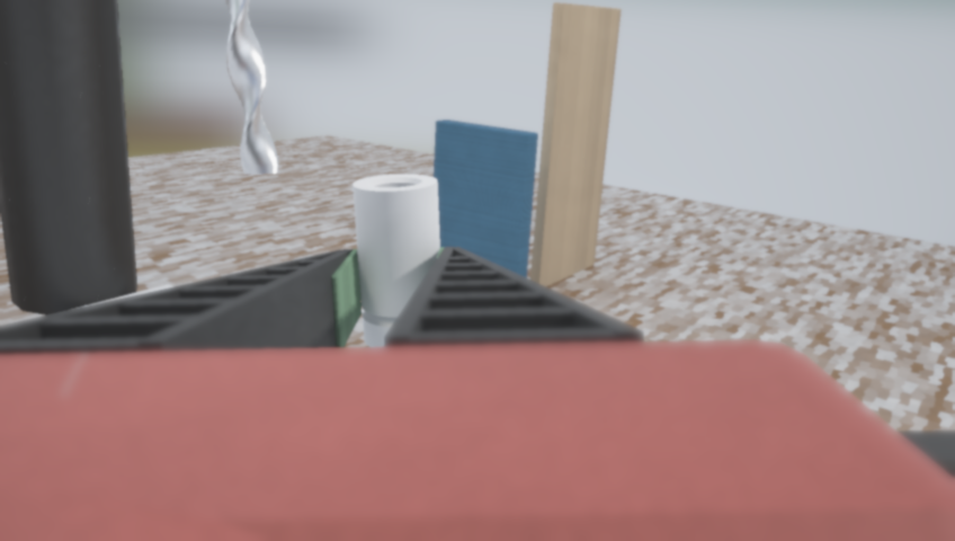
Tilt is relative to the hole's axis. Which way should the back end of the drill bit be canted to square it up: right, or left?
It should be canted right.

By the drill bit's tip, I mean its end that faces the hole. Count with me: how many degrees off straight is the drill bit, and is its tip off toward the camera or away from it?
2.5 degrees, toward the camera.

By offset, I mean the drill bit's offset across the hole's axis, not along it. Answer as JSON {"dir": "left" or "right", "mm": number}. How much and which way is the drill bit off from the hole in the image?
{"dir": "left", "mm": 25}

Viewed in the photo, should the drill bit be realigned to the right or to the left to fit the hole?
Right

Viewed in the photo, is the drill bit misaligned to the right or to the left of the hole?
Left

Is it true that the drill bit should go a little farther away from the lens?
No

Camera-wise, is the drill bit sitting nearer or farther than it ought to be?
farther
